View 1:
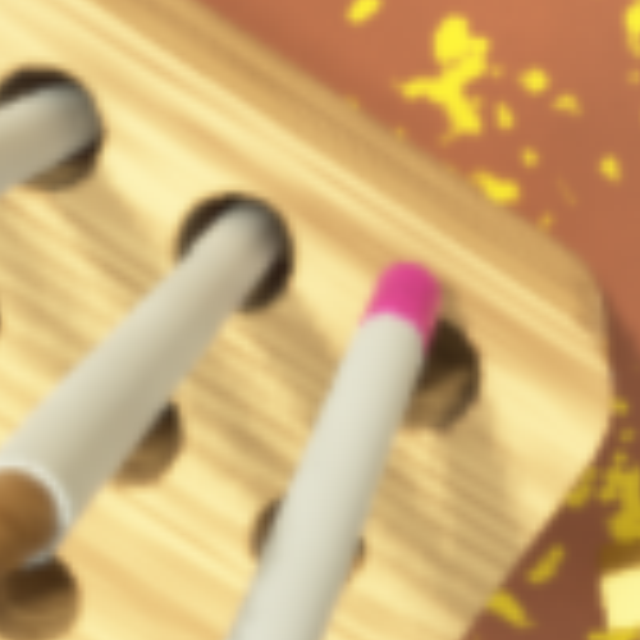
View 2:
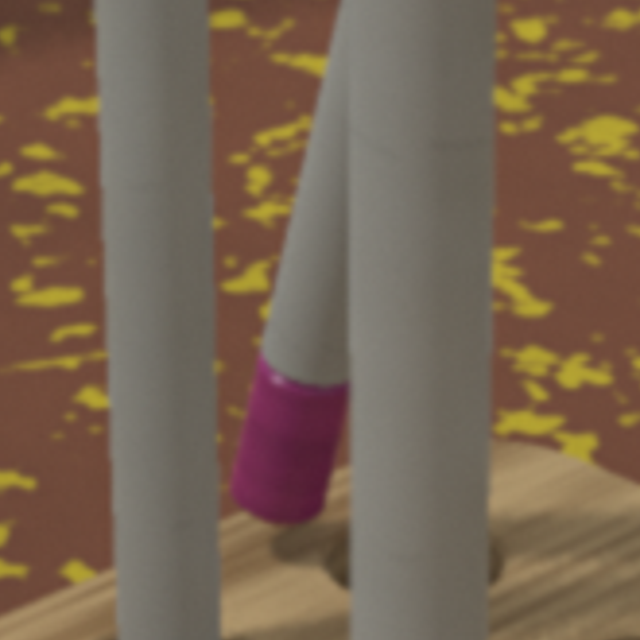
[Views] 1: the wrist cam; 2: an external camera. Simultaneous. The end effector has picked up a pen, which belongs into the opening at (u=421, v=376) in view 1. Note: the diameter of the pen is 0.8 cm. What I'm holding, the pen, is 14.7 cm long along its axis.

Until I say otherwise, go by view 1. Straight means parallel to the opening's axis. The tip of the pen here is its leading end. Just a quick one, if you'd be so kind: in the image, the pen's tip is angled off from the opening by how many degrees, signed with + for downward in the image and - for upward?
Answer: -14°
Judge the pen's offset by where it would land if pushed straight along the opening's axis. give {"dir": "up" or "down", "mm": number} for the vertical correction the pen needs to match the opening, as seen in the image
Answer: {"dir": "down", "mm": 11.4}
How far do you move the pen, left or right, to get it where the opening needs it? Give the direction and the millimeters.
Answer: 1.1 mm right
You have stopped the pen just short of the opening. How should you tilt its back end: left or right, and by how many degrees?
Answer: Right, 5°
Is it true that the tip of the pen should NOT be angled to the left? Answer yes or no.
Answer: no
